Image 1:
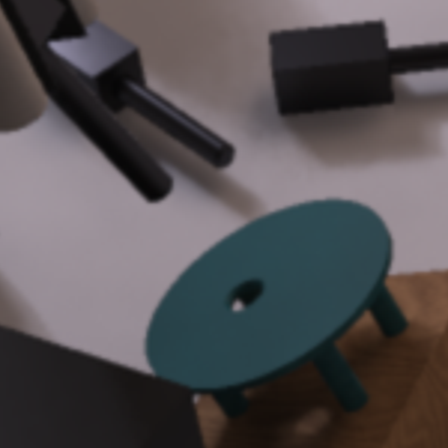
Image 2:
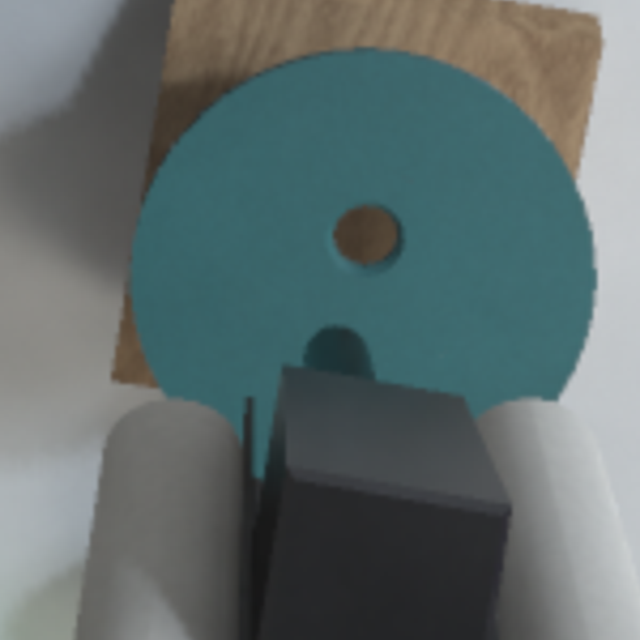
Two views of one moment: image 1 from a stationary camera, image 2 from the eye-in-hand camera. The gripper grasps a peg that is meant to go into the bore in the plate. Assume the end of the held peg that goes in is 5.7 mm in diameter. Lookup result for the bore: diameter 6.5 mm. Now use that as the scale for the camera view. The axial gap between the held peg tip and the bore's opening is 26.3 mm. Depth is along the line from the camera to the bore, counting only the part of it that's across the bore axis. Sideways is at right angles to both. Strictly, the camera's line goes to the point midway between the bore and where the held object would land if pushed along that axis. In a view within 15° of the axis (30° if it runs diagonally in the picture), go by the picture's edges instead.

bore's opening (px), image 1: (244, 294)
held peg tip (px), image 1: (163, 194)
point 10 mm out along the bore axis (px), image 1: (216, 252)
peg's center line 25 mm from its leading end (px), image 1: (60, 84)
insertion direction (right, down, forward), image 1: [0.40, 0.69, 0.60]
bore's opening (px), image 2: (365, 239)
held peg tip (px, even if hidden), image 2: (336, 356)
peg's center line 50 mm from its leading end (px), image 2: (373, 558)
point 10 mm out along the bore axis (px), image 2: (371, 277)
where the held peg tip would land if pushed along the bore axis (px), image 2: (326, 244)
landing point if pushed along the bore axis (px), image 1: (241, 309)
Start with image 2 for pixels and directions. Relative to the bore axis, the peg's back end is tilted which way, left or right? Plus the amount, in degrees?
right, 2°
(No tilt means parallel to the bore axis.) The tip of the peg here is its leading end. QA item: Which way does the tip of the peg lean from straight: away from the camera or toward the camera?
The tip leans 11° away from the camera.
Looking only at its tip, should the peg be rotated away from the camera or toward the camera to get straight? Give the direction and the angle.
Toward the camera, 11°
